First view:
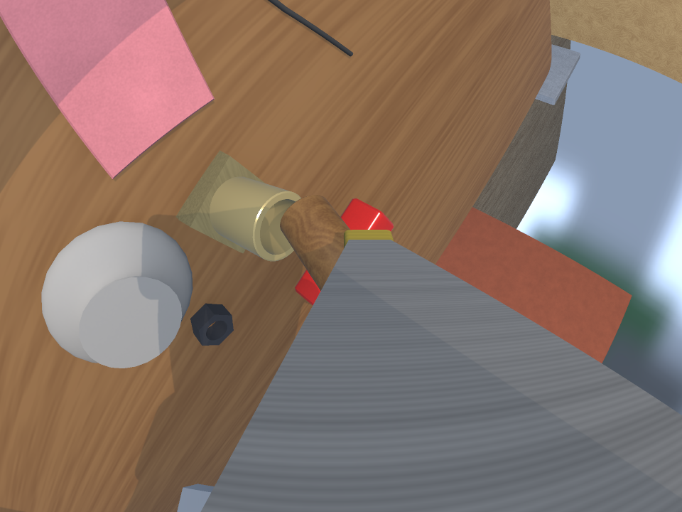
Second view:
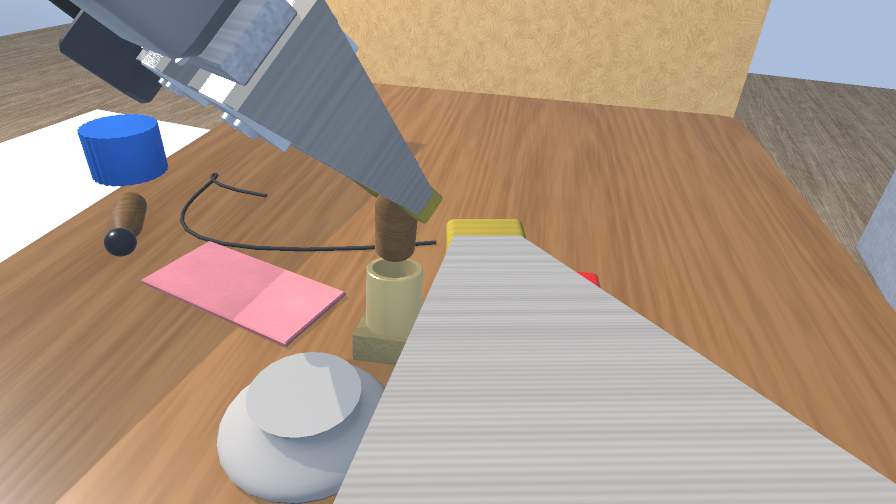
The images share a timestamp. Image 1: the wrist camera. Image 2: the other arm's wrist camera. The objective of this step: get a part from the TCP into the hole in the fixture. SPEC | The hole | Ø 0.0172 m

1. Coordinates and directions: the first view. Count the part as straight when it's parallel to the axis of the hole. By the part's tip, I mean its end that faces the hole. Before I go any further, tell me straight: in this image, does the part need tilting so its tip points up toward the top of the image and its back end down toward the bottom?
No

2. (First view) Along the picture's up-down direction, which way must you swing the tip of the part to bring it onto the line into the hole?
Downward

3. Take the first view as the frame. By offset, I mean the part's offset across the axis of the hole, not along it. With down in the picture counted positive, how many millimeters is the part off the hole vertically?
-6 mm

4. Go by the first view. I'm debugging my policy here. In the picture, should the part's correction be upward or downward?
Downward
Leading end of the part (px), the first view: (303, 214)
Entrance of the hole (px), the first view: (282, 227)
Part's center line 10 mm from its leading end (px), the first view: (321, 239)
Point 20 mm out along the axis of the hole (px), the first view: (333, 249)
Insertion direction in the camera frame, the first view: [-0.77, -0.34, 0.54]
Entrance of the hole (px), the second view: (394, 267)
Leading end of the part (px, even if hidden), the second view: (395, 246)
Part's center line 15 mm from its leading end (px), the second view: (396, 221)
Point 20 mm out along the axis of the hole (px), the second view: (396, 219)
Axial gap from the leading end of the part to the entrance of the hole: 0.6 cm
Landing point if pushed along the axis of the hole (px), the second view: (394, 261)
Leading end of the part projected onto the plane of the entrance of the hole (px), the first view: (288, 209)

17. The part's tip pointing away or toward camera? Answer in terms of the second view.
away

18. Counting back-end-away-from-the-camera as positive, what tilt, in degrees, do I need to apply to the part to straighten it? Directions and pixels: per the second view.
27 degrees
